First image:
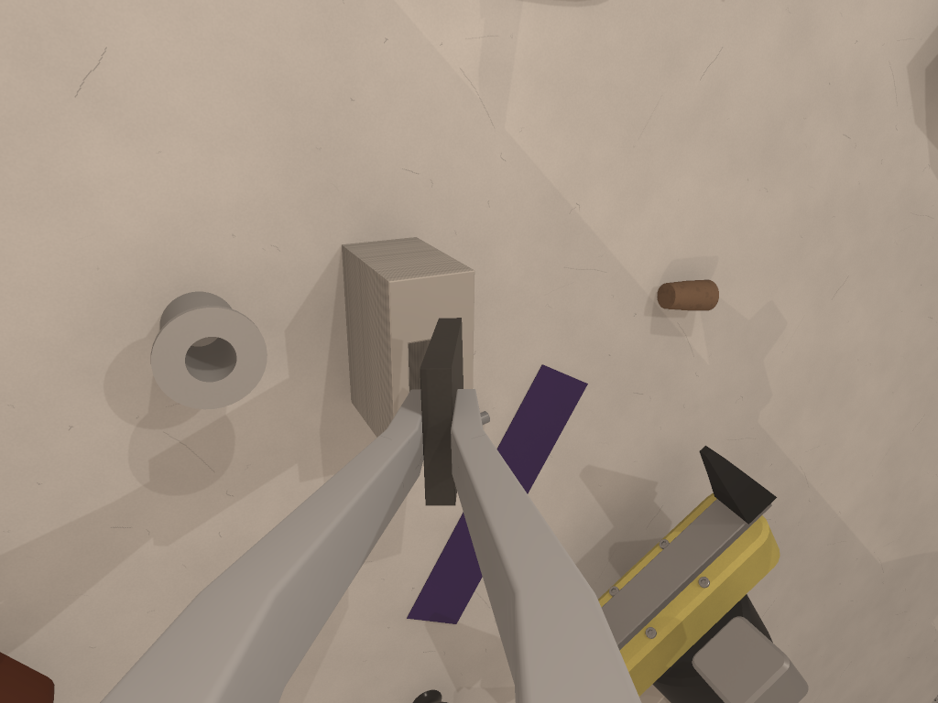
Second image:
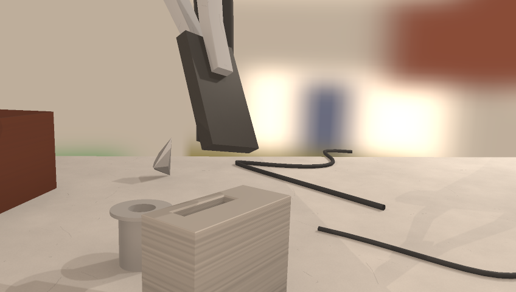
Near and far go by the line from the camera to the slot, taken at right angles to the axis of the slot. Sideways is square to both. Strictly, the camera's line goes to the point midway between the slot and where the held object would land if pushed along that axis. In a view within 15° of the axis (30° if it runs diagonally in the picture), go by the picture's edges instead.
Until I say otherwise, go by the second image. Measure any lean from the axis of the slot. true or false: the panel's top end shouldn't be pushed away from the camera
true
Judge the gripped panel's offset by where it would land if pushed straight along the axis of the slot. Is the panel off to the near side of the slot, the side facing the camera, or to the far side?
far
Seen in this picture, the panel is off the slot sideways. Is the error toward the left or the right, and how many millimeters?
Toward the right, 10.8 mm
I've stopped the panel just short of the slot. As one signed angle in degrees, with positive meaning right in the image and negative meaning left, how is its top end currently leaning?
-14°
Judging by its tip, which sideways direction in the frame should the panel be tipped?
Left
